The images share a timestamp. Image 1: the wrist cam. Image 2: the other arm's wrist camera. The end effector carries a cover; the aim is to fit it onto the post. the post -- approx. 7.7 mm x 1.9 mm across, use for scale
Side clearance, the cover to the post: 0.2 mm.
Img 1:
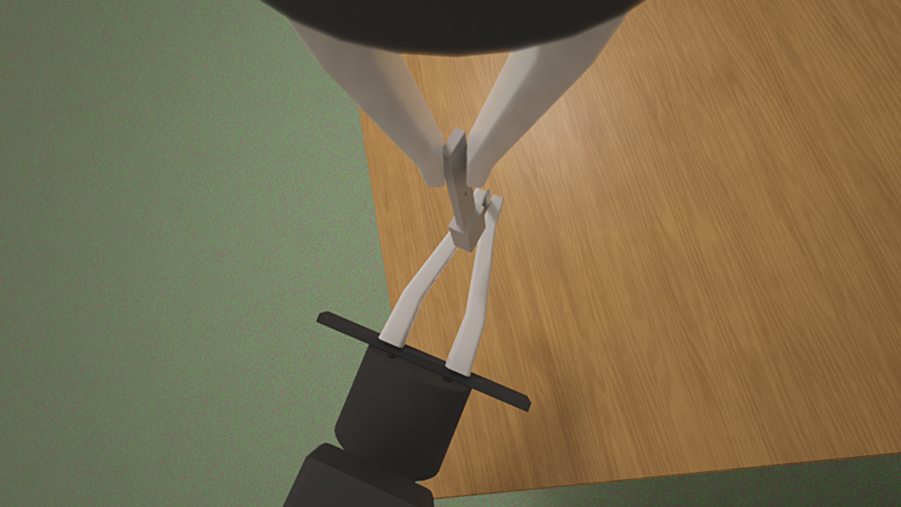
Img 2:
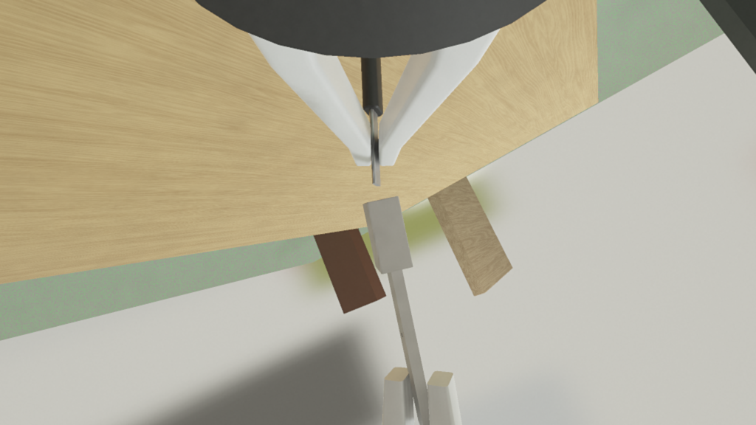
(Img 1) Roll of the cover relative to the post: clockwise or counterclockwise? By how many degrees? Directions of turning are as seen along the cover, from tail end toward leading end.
23° clockwise

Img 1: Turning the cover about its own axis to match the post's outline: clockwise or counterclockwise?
counterclockwise

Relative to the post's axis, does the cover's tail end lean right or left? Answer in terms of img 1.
left

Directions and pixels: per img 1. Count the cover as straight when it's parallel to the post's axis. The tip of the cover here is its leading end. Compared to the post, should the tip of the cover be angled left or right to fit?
Left.

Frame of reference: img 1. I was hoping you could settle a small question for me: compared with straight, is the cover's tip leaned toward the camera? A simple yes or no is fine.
Yes

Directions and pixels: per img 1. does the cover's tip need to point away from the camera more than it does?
yes

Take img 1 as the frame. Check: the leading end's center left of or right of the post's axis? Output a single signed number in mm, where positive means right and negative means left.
-5.1

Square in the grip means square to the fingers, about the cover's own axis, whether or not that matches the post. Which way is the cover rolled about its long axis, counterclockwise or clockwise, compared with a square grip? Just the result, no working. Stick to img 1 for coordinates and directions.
clockwise

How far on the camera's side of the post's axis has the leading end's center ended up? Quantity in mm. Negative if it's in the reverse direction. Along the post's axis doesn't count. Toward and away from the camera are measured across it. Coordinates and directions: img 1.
27.0

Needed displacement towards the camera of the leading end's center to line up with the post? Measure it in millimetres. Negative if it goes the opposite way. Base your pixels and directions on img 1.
-27.0
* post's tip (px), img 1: [488, 195]
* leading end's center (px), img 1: [469, 235]
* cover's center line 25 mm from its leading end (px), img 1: [465, 215]
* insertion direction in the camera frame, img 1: [0.03, 0.17, 0.99]
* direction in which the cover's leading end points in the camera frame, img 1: [0.13, 0.34, 0.93]
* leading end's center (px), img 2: [379, 200]
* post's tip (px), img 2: [376, 184]
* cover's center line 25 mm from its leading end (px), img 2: [394, 270]
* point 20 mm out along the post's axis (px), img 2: [378, 231]
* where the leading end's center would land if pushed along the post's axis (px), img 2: [377, 169]
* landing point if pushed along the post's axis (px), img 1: [469, 240]

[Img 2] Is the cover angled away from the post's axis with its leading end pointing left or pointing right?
left

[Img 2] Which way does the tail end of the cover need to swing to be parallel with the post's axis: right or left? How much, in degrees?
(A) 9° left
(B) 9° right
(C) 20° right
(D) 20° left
A

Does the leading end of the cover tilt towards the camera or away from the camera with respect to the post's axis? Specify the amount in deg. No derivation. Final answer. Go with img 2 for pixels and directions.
7° towards
